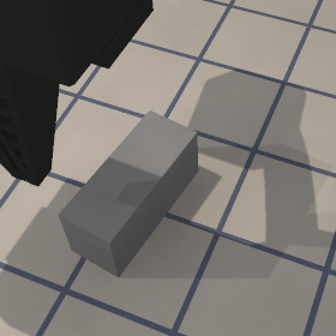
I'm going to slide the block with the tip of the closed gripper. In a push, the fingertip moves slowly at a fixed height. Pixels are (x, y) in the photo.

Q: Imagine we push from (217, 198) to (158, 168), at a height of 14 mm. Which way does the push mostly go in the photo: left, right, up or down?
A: left

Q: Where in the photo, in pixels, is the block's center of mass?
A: (134, 191)

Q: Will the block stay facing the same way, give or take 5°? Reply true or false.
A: false
